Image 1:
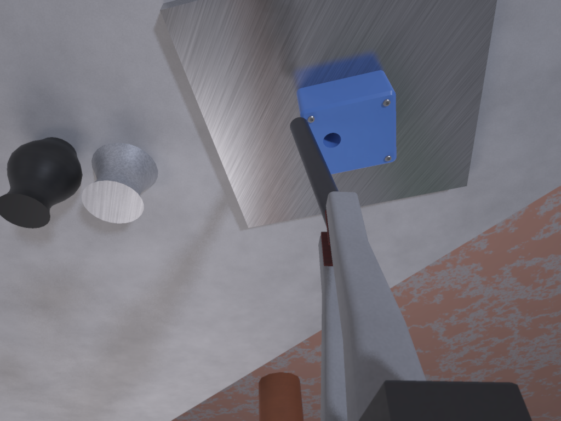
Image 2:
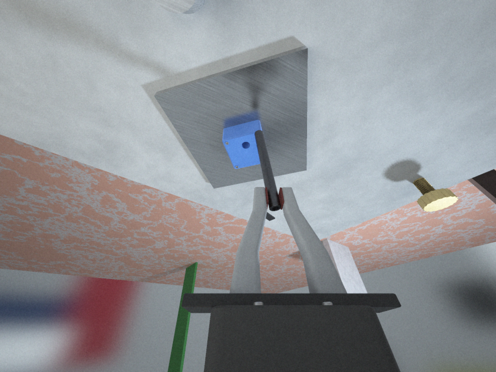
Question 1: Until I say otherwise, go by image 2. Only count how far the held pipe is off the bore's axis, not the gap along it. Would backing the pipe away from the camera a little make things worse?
No

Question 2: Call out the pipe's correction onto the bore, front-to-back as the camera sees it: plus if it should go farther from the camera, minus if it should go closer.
+19.6 mm

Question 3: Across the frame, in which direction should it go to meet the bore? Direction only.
left

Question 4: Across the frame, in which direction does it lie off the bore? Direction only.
right

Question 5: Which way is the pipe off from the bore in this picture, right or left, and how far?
Right, 16.6 mm

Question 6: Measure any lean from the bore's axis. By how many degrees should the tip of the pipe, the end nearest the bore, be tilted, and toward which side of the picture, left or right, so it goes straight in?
3° to the right

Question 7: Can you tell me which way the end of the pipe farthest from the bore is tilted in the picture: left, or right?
Right

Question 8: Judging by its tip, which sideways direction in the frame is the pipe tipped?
Left

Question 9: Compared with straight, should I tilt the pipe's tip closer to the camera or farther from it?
Farther from the camera.
